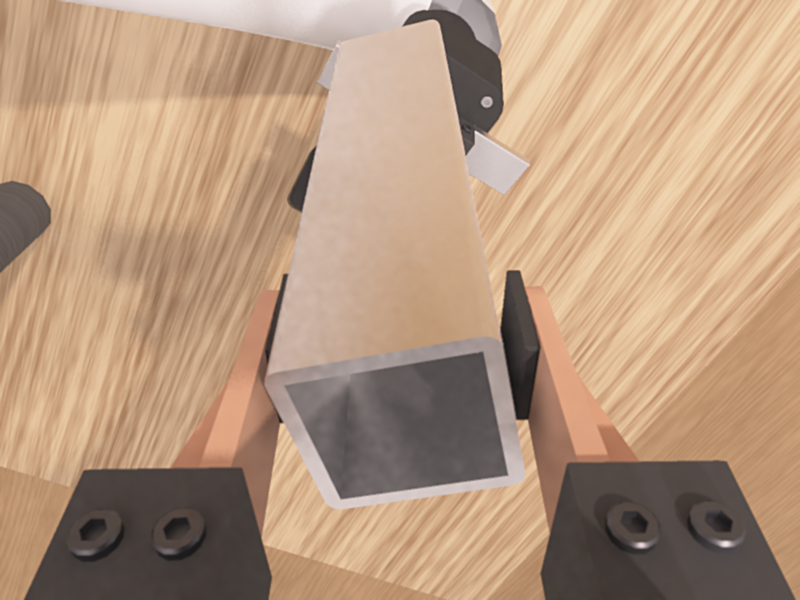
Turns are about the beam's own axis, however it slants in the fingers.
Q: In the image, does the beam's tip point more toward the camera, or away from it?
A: Away

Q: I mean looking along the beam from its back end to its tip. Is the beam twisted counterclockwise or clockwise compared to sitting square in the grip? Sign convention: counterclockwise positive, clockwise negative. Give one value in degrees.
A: 12

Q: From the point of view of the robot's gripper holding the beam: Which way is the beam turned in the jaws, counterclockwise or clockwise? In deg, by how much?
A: Counterclockwise, 12°

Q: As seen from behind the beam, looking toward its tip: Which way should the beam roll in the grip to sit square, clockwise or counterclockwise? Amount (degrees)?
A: Clockwise, 12°
